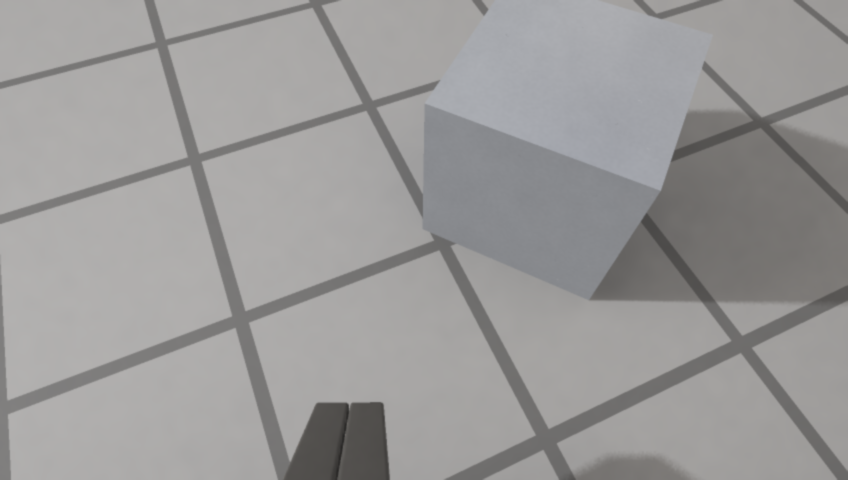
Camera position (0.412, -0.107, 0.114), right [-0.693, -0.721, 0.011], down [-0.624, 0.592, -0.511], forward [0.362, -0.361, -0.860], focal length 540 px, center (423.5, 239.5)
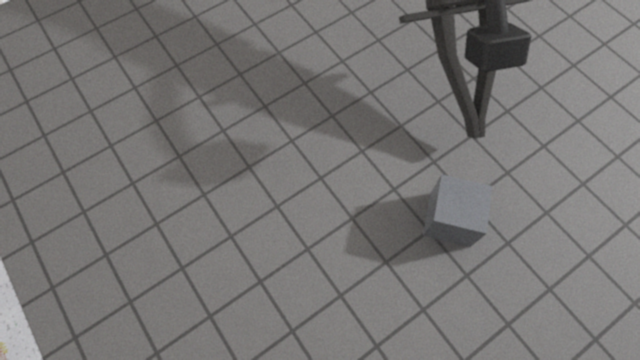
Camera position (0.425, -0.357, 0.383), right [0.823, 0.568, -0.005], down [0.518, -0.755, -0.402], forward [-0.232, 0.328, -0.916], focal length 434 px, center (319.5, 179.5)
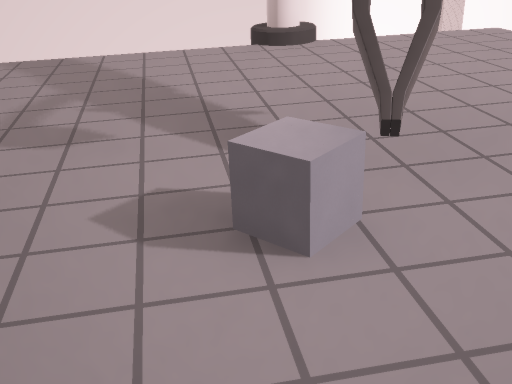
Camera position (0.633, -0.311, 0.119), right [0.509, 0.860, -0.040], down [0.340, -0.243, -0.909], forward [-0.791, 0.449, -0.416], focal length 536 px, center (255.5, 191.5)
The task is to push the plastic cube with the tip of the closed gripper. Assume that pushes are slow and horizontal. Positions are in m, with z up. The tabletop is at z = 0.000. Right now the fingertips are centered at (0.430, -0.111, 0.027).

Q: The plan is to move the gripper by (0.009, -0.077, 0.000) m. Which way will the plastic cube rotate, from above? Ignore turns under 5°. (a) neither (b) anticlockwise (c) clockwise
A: b

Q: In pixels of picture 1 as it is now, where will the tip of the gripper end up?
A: (605, 147)
